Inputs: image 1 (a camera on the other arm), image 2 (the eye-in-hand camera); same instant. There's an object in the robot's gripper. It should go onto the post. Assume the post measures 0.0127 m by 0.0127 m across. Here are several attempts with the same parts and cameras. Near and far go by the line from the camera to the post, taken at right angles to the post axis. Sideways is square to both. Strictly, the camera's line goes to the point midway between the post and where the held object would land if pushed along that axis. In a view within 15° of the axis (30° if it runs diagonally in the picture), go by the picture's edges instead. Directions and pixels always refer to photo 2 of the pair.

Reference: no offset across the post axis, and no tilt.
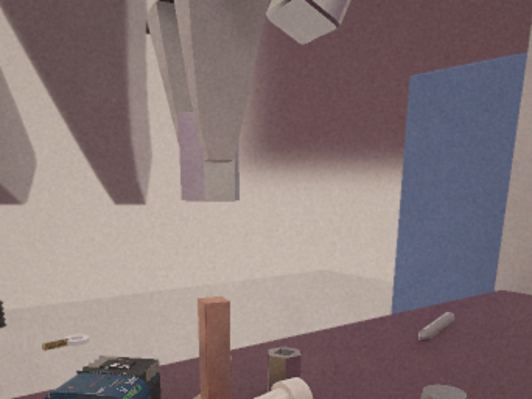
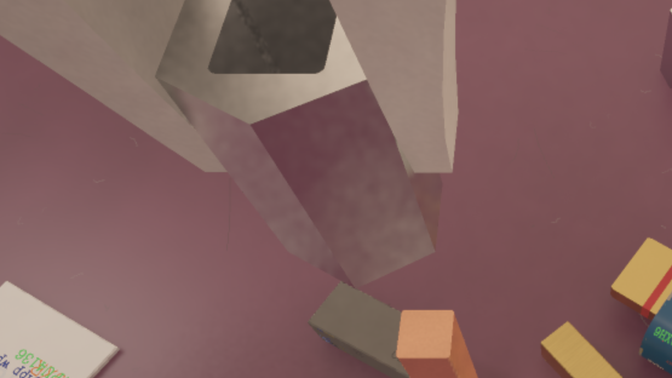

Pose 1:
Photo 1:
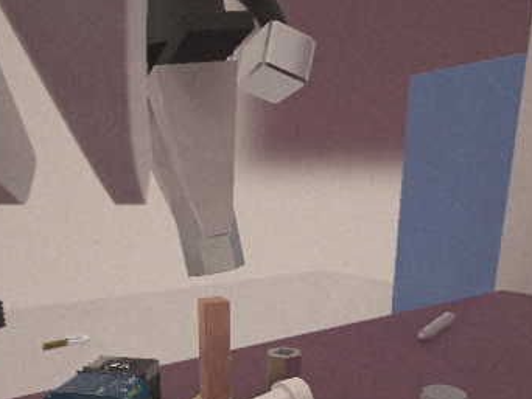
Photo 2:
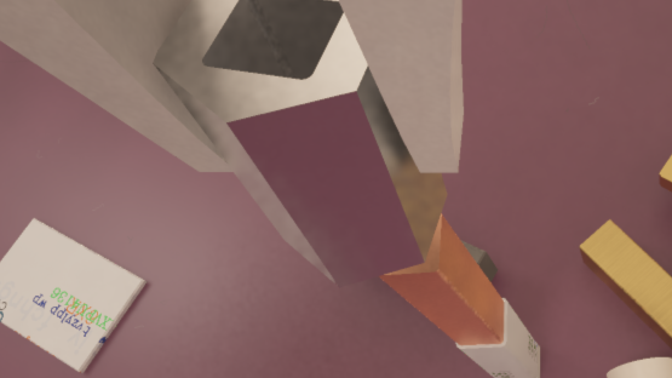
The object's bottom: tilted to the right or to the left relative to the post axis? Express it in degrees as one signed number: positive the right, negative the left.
-11.7

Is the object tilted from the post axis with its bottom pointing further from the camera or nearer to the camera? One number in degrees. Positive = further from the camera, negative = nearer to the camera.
-1.2

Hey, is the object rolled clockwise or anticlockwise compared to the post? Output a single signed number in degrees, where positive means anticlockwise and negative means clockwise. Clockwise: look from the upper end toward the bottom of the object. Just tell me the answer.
-10.5

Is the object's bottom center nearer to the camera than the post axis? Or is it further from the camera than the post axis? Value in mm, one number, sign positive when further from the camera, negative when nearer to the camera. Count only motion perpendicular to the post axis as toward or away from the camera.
-0.3

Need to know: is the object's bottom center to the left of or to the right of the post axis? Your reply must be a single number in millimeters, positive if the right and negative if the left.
-2.2
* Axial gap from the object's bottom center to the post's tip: 14.2 mm

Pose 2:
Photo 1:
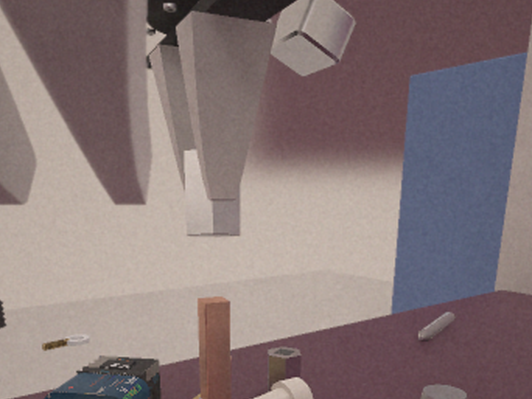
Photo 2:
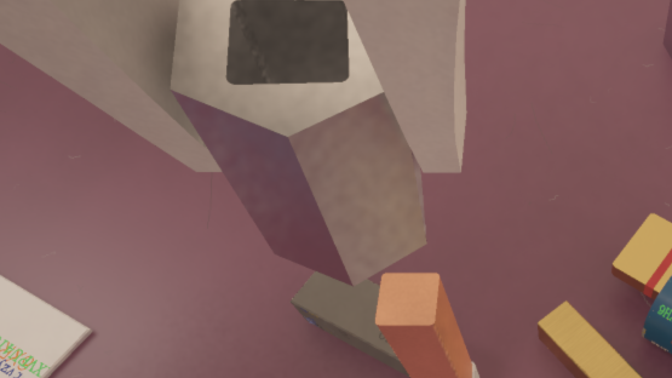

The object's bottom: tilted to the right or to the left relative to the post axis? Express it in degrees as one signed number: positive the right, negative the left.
-4.9

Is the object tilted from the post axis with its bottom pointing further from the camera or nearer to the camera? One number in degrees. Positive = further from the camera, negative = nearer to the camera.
5.7

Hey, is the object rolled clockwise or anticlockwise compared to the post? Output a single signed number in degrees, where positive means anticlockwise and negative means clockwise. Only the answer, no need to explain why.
9.1

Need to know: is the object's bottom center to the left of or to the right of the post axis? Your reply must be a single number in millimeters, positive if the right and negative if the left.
-2.1
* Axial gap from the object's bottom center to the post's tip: 30.8 mm

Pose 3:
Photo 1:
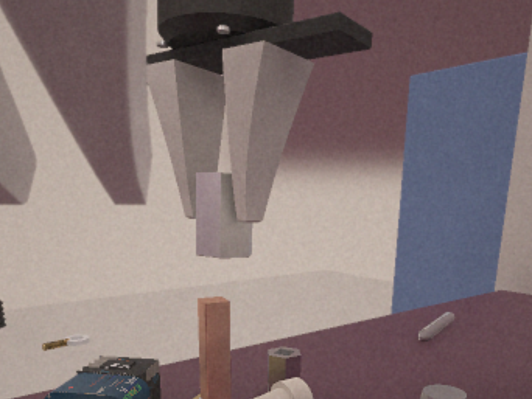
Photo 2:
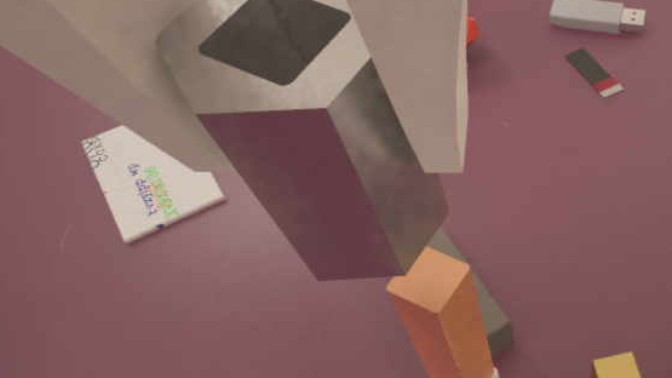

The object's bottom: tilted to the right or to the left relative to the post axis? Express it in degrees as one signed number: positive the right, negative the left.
1.3

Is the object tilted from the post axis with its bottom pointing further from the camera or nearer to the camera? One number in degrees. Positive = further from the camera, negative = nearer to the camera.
2.1

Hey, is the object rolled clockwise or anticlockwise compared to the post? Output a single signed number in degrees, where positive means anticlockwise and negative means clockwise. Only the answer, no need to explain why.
0.9

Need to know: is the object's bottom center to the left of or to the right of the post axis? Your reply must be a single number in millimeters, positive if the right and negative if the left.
-6.2
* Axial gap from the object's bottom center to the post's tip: 21.8 mm

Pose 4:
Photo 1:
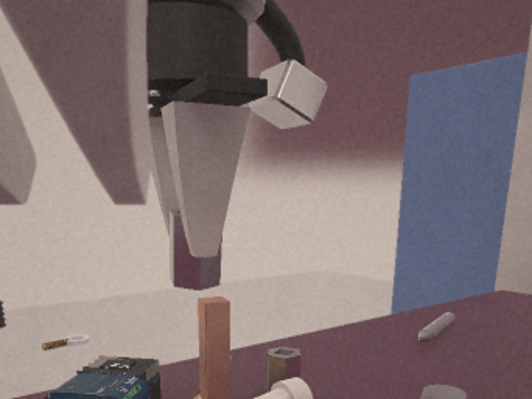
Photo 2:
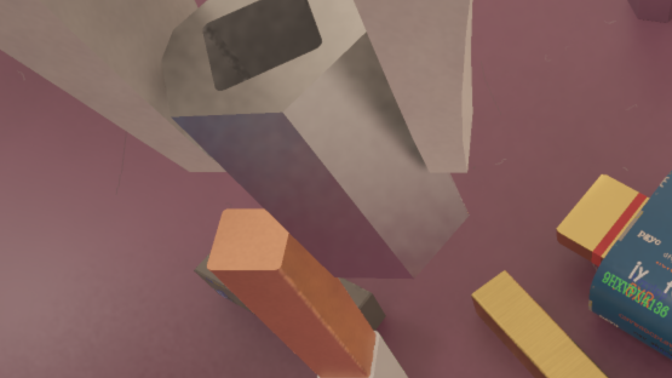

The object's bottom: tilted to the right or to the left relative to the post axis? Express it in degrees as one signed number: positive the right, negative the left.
7.9

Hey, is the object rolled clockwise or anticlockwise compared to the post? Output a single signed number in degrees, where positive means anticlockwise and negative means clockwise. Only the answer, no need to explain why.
23.6

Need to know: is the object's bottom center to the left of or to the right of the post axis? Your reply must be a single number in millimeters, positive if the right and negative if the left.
21.8
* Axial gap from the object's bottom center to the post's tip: 4.6 mm
